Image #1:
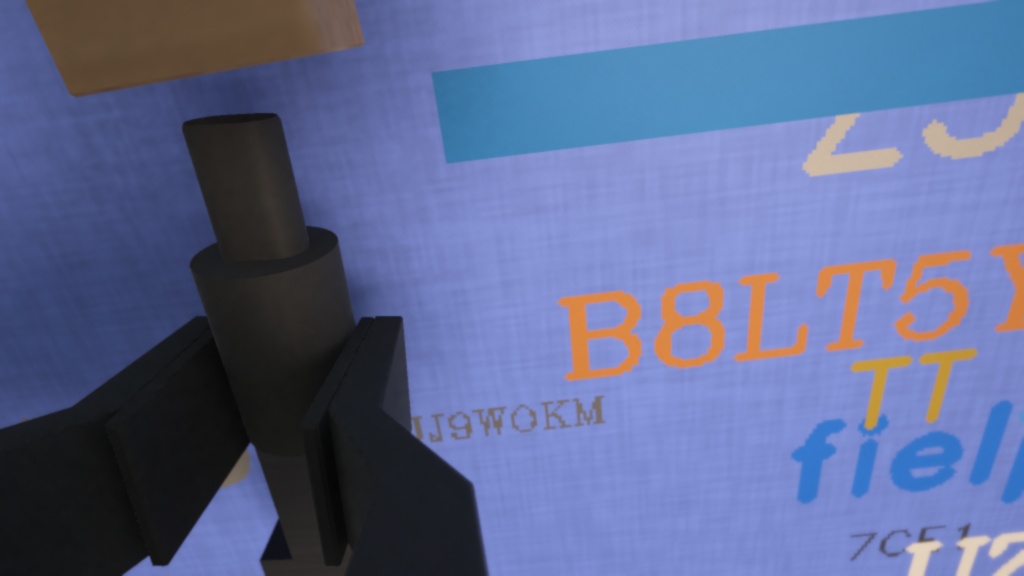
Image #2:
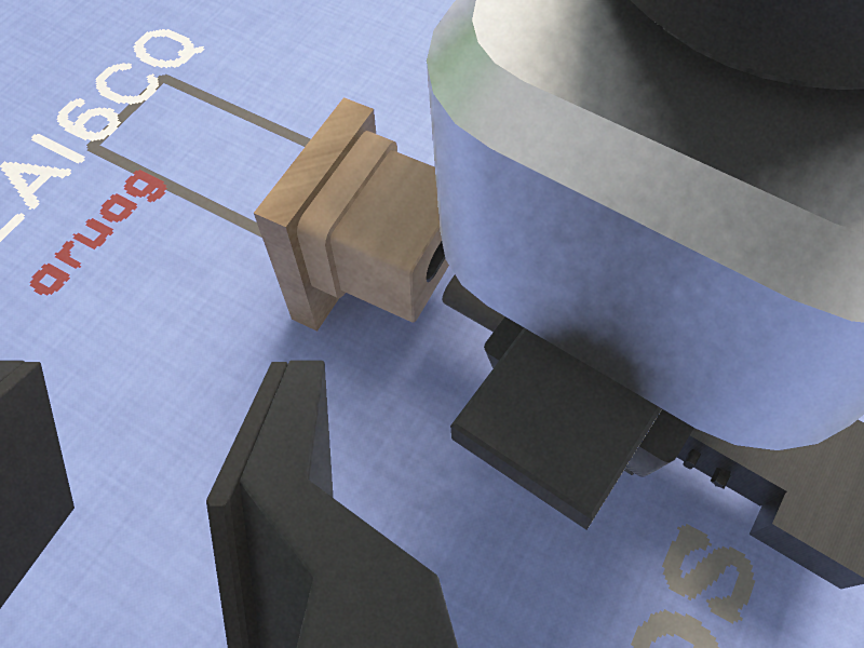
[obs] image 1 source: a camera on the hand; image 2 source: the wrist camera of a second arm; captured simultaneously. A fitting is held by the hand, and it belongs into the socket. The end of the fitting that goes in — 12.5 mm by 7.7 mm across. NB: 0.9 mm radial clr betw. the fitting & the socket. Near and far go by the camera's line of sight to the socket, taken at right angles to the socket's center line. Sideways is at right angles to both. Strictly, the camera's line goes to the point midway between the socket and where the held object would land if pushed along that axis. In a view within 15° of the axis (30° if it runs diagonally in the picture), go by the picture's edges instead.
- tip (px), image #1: [230, 118]
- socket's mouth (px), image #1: [237, 68]
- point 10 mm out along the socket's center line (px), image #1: [265, 148]
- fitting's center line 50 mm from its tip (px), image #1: [311, 416]
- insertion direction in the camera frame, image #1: [-0.16, -0.89, -0.43]
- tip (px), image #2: [456, 280]
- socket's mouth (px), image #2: [441, 253]
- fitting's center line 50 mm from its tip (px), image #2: [655, 393]
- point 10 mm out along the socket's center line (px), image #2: [480, 270]
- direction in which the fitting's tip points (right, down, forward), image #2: [-0.84, -0.49, 0.24]
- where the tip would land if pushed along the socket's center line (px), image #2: [433, 270]
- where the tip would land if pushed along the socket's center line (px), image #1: [213, 72]
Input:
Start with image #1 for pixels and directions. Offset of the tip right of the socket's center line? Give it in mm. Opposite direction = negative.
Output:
-3
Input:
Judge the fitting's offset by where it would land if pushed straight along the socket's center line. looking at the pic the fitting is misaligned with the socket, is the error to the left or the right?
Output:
to the left
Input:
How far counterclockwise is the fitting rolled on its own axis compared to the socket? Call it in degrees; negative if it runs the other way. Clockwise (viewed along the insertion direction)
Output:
2
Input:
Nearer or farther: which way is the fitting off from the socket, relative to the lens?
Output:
Farther
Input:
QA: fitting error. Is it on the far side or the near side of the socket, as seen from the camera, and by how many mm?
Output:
Far side, 3 mm
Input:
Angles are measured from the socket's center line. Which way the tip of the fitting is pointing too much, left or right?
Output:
It points too much to the right.
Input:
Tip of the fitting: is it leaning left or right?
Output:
Right.
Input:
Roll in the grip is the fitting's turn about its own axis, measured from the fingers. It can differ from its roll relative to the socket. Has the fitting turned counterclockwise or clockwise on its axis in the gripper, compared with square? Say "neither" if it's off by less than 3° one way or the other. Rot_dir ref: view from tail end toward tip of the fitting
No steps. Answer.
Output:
neither
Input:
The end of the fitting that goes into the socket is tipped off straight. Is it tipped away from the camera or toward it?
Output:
toward
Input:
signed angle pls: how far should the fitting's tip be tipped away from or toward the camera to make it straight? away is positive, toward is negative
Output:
+4°
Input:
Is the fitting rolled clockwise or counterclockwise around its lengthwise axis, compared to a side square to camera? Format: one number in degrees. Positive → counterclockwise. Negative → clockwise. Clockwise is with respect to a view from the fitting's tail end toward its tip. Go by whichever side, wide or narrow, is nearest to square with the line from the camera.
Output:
26
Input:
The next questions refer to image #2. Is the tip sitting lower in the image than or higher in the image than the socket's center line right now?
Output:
lower
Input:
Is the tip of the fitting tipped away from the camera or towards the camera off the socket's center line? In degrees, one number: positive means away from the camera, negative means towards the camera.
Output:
2
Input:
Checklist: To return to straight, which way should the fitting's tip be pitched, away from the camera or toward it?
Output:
The tip should be pitched 2° toward the camera.
